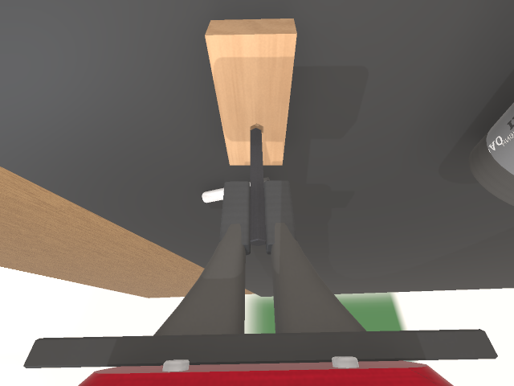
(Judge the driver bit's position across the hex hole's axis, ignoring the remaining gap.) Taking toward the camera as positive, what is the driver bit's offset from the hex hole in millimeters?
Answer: 1.7 mm
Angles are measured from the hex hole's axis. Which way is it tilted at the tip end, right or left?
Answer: left
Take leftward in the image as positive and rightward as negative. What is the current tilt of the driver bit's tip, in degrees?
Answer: 2°
